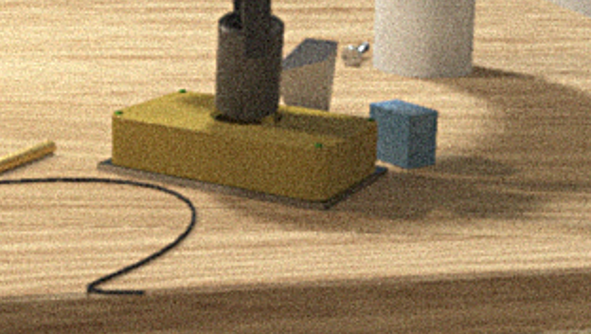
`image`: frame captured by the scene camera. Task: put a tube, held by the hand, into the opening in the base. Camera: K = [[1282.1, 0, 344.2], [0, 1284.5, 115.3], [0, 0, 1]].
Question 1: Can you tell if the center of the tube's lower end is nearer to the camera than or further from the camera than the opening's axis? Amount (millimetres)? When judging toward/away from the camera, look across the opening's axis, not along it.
Can't tell exactly from this view: somewhere between 6 mm nearer and 12 mm further. A closer look or another angle would help.
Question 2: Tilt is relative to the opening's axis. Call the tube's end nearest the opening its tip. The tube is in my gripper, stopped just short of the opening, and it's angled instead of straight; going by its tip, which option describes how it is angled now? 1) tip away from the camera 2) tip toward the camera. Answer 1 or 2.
1
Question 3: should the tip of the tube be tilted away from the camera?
no
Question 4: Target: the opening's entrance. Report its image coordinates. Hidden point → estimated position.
(246, 116)
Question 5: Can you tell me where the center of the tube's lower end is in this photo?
(247, 103)
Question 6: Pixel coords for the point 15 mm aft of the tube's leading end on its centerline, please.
(248, 78)
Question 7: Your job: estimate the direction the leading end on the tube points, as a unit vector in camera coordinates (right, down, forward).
[-0.08, 0.88, 0.46]
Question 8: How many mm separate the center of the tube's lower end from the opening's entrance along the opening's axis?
7 mm
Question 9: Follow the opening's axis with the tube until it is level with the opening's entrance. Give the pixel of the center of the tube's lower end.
(246, 116)
